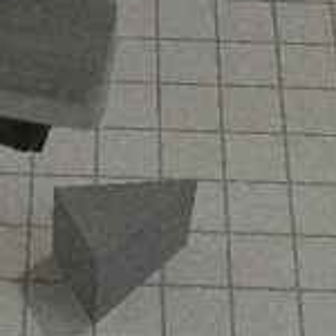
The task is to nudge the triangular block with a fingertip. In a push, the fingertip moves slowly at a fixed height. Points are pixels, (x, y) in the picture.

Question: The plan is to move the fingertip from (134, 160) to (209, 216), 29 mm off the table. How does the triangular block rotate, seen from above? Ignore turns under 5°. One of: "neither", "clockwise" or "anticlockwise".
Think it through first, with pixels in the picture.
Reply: In the picture, it goes mostly right.
The center of mass is at (114, 242). Projected to the push's height, it's at (115, 233).
The push's line passes above the center of mass.
Pushing right, above the center of mass, turns it clockwise.
Answer: clockwise
